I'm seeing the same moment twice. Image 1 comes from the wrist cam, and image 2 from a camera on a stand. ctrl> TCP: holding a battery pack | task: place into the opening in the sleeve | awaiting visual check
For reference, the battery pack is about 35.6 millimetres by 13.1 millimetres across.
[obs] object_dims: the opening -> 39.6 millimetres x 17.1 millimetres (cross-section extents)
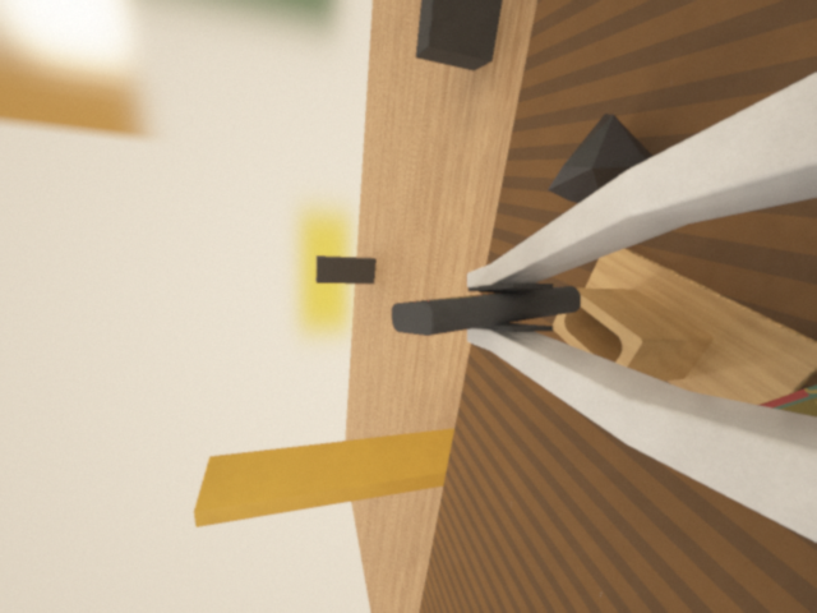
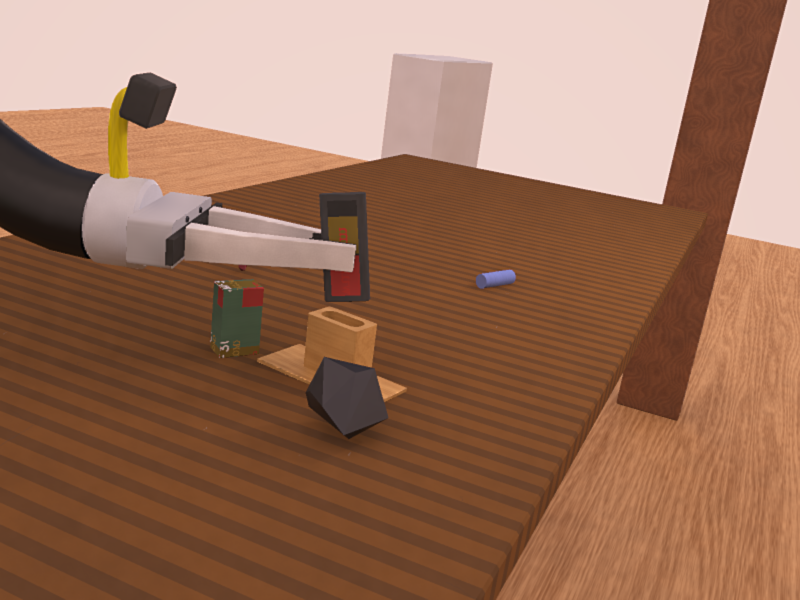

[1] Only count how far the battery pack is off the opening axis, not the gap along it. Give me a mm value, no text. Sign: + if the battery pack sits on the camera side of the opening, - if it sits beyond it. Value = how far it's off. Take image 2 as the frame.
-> 17.8
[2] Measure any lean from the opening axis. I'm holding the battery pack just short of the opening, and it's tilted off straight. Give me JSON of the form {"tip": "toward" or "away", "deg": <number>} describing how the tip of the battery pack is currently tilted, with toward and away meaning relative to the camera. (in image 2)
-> {"tip": "toward", "deg": 7}
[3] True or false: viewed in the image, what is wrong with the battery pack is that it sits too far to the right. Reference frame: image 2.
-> True
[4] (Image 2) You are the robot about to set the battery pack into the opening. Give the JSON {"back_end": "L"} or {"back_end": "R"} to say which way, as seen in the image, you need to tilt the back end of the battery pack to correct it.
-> {"back_end": "R"}
